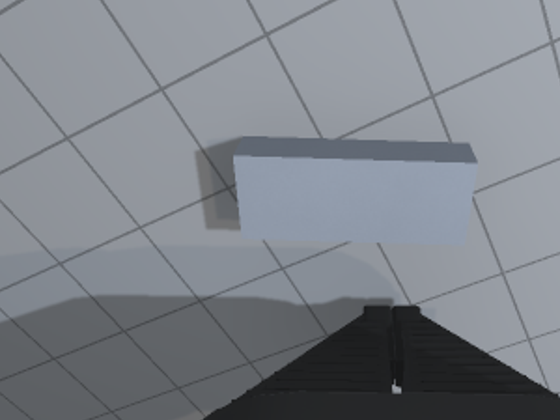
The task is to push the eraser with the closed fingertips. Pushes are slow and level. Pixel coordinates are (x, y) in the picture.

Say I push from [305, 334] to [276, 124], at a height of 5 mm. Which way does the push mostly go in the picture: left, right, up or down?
up

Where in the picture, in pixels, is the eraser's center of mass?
[355, 191]

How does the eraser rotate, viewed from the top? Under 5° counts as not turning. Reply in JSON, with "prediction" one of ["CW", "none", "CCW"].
{"prediction": "CW"}
